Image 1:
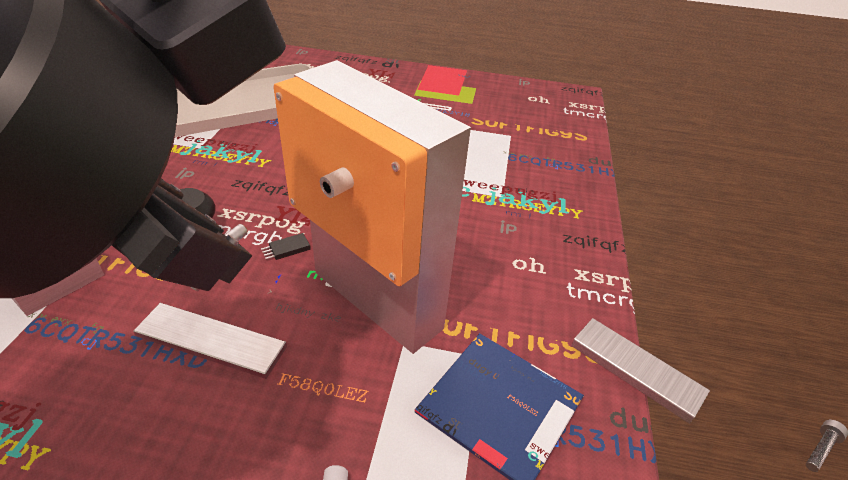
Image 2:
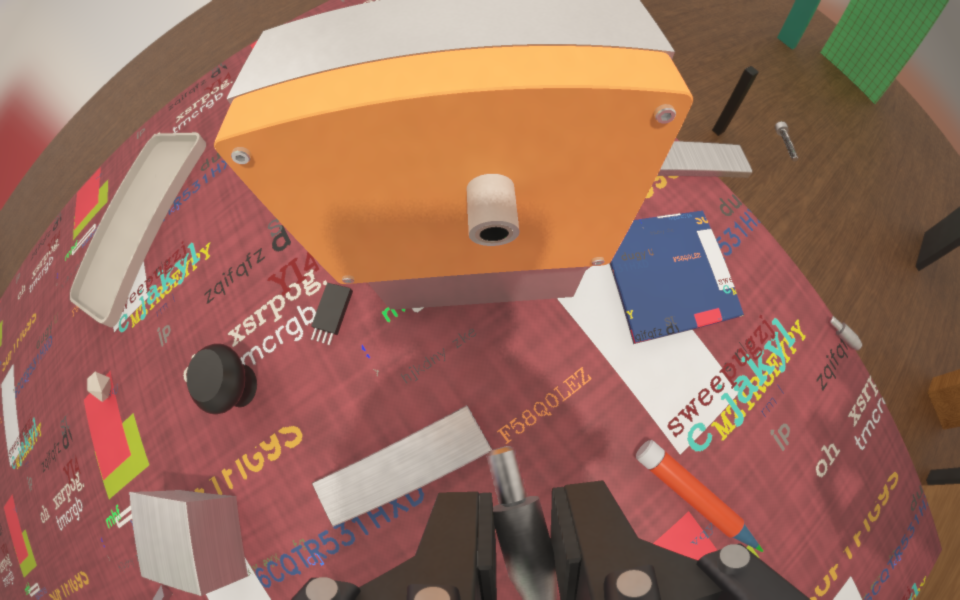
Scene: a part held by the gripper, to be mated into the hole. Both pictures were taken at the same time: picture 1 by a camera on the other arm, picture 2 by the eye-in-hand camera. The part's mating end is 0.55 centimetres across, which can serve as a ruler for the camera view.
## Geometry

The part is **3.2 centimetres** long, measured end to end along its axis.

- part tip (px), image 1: [244, 228]
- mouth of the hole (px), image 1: [326, 187]
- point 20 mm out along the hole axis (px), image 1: [291, 205]
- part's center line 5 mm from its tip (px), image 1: [235, 234]
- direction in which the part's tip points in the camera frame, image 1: [0.53, -0.55, 0.64]
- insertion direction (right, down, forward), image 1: [0.69, -0.45, 0.57]
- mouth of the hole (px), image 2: [494, 234]
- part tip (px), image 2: [499, 448]
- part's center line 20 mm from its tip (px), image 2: [526, 546]
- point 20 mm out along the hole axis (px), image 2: [500, 325]
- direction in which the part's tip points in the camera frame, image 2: [-0.25, -0.91, 0.32]
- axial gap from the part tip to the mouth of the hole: 43.3 mm
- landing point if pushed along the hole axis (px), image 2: [486, 238]
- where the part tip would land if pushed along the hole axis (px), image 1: [324, 188]
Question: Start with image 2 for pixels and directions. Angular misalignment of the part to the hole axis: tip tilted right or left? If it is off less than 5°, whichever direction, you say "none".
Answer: left
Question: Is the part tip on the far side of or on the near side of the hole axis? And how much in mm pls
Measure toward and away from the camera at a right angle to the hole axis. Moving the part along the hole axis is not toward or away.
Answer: 1.5 mm to the far side
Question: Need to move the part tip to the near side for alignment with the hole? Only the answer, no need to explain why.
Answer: yes
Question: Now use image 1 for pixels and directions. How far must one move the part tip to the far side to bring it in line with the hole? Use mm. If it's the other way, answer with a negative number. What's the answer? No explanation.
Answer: -2.3
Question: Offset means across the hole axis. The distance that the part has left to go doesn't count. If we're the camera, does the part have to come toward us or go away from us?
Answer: toward us
